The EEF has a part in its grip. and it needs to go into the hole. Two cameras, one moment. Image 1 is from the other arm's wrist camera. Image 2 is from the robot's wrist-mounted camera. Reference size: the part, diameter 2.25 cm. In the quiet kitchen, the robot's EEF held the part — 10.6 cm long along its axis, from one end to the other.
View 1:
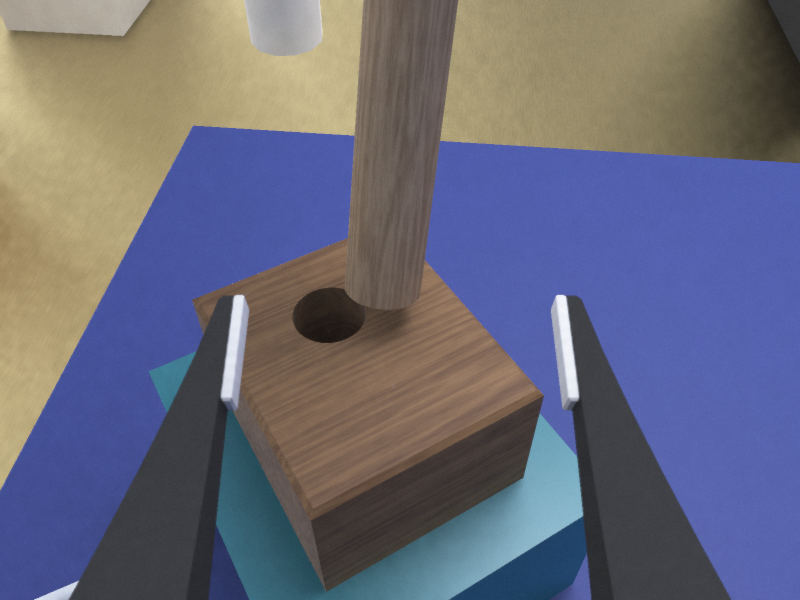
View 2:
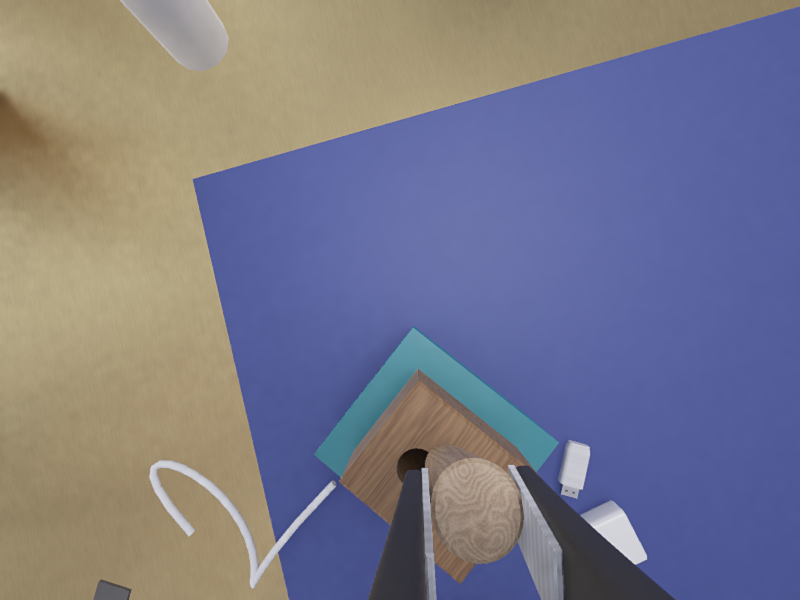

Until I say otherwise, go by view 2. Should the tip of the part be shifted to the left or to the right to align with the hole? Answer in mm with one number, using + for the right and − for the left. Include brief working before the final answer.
Tip at (446, 466), hole at (416, 469)
Gap along the axis ≈ 10.1 mm
Pushed straight in, it lands at (444, 458)
Its miss has a component of 28.8 px to the right
Scale that way ≈ 1.8 px/mm
Offset = 28.8 / 1.8 = 16.0 mm
Final answer: -16.0
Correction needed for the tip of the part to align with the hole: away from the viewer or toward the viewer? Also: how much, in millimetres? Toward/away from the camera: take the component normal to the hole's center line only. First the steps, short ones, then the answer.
View 2: tip at (446, 466), hole at (416, 469)
View 1: tip at (382, 292), hole at (329, 314)
Let g be the gap along the axis, d the offset away from view 2's camera, and s the offset to the right in view 2
s ≈ 16.0 mm
In view 2 it looks -1.5 mm out along the axis: 0.39 g + 0.92 d - 0.09 s = -1.5
In view 1 it looks 4.7 mm out along the axis: 0.66 g - 0.68 d - 0.31 s = 4.7
Solving: g = 10.1 mm, d = -4.4 mm
Final answer: Away, 4.4 mm
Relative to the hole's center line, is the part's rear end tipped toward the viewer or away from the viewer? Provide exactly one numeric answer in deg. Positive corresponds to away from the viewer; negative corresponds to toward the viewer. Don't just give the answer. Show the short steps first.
Tip at (446, 466)
50 mm back along its center line: (455, 478)
If it were straight, that would be at (457, 521)
The difference has a component of 39.8 px toward the viewer
At about 2.67 px/mm, that's 39.8 / 2.67 = 14.9 mm
Its rear end leans asin(14.9 / 50) = 17° that way, so its tip points away from the viewer
Final answer: -17
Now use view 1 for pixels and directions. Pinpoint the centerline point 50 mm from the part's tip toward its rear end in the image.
(398, 128)
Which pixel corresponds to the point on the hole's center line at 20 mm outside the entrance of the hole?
(324, 268)
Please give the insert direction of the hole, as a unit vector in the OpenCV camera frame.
[0.00, 0.67, 0.74]
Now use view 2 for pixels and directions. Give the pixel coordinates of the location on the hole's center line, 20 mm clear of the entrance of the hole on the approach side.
(416, 486)
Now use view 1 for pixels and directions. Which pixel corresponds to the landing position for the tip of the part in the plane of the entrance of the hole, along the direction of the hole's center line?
(383, 314)
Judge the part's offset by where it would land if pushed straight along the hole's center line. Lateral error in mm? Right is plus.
16.5 mm
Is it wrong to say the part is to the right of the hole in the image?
No
